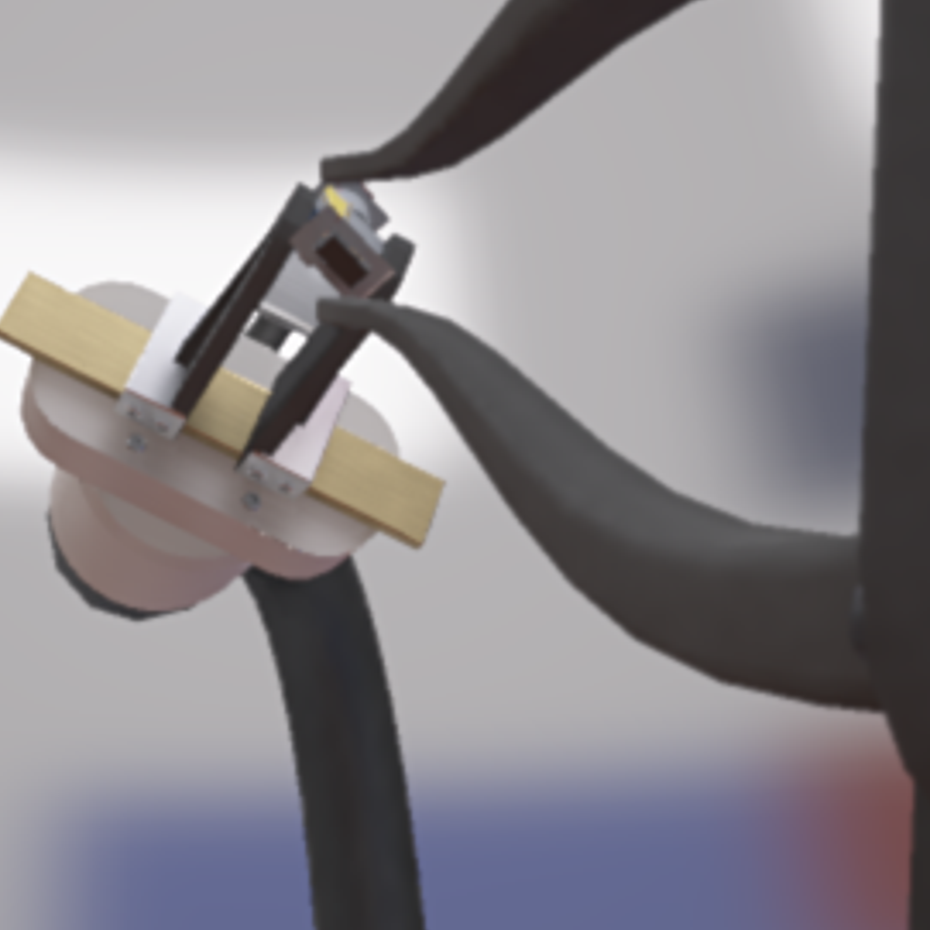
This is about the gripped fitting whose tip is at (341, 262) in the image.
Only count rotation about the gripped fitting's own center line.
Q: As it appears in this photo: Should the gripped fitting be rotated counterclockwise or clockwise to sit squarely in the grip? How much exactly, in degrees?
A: counterclockwise, 19°
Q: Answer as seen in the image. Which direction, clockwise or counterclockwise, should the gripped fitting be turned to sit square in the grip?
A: counterclockwise
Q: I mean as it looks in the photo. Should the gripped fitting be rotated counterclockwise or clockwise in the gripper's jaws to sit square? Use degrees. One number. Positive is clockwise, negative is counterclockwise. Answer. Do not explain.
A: -19
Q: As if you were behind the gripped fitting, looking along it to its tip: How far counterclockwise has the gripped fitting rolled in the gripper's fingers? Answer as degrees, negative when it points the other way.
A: 19
